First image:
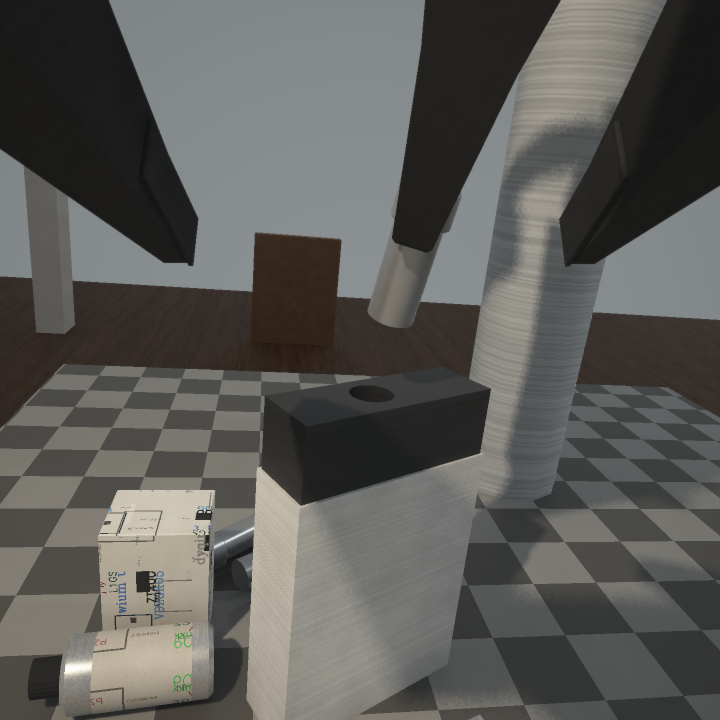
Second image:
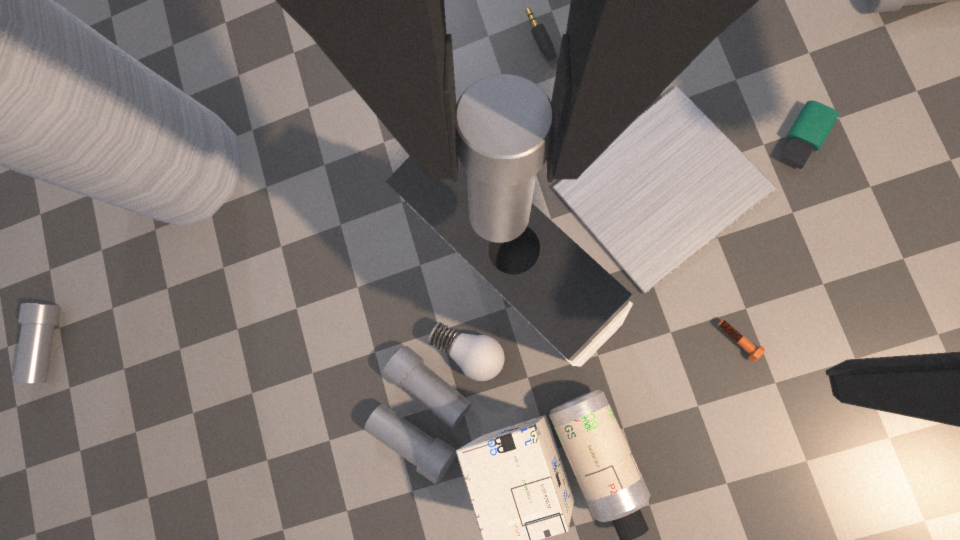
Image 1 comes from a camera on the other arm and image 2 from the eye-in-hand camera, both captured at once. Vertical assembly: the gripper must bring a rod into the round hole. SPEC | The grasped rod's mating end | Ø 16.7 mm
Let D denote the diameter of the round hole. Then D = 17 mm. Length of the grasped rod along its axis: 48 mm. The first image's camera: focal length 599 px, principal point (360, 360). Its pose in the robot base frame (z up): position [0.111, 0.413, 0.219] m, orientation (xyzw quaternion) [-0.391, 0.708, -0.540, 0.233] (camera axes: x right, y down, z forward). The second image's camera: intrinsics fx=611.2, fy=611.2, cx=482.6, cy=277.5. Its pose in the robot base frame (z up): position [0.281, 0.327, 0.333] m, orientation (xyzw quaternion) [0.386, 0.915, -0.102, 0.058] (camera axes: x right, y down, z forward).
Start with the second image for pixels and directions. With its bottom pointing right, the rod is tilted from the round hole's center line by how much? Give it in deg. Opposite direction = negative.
-10
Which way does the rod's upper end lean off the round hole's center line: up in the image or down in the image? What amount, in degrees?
Up, 11°
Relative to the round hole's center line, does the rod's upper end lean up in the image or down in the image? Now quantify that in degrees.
Up, 11°
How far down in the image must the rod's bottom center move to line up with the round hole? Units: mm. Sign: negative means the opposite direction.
3.7
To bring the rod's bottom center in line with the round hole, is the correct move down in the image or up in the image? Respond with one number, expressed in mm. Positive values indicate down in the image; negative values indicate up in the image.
3.7
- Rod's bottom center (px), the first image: (390, 316)
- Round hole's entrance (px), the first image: (371, 393)
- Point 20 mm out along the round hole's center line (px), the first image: (377, 342)
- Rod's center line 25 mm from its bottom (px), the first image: (410, 251)
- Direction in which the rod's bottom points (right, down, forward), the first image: [-0.25, 0.84, 0.49]
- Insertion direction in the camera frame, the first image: [-0.09, 0.95, 0.31]
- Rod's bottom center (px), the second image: (499, 214)
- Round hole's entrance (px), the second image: (513, 248)
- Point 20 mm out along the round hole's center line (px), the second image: (504, 235)
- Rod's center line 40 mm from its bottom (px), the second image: (503, 135)
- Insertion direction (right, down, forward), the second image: [0.18, 0.14, 0.97]
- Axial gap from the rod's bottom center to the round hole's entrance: 30.2 mm
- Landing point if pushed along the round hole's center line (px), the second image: (514, 237)
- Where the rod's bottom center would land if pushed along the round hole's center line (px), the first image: (381, 395)
